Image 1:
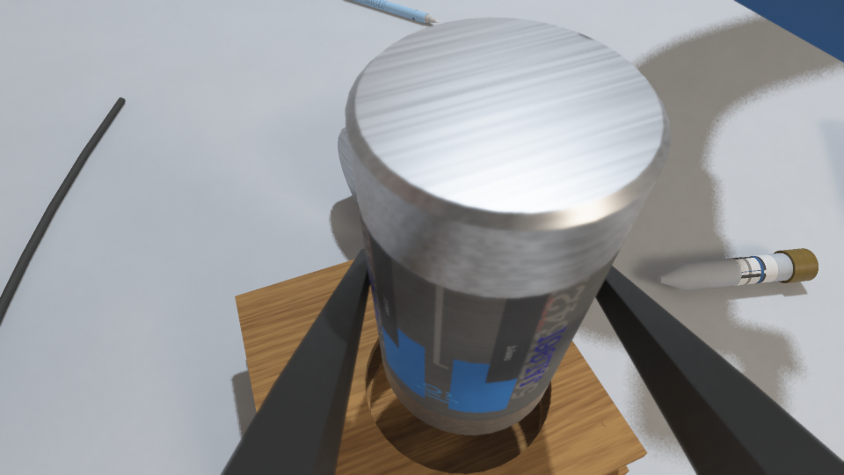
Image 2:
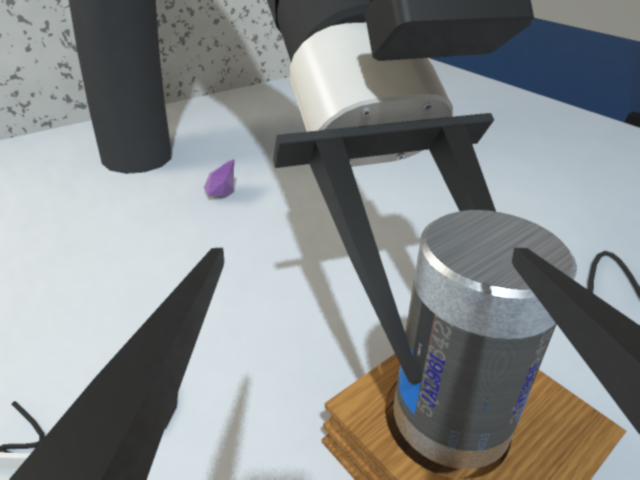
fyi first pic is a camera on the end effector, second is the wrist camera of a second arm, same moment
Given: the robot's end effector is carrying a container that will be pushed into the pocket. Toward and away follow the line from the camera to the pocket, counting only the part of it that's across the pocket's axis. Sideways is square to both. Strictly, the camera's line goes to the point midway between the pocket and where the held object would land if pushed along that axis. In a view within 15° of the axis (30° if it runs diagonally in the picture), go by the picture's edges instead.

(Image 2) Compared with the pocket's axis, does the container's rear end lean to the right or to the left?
Left

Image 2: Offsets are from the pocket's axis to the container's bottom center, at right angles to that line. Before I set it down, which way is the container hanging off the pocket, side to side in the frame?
Right

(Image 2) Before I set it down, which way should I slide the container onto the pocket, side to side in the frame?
Left

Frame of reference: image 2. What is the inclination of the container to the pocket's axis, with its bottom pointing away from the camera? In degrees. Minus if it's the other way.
-1.9

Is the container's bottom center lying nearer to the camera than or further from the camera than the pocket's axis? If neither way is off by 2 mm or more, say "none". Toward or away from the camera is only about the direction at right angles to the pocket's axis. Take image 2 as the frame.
Nearer
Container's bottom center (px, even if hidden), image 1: [466, 350]
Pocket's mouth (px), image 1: [457, 375]
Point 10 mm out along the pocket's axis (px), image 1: [459, 362]
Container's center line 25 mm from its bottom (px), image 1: [472, 315]
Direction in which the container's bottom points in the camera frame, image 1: [0.00, 0.60, 0.80]
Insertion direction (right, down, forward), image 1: [0.01, 0.65, 0.76]
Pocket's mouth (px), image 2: [447, 417]
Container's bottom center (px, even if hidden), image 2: [450, 417]
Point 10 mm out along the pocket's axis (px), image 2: [451, 405]
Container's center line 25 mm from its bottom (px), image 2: [459, 383]
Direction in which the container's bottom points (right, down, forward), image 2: [-0.02, 0.83, 0.55]
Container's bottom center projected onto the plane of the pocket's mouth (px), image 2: [447, 427]
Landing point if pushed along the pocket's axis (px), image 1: [465, 362]

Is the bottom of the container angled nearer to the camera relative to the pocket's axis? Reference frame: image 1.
No

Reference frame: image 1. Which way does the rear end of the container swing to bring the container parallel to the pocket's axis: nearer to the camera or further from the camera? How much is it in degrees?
3.1 degrees further
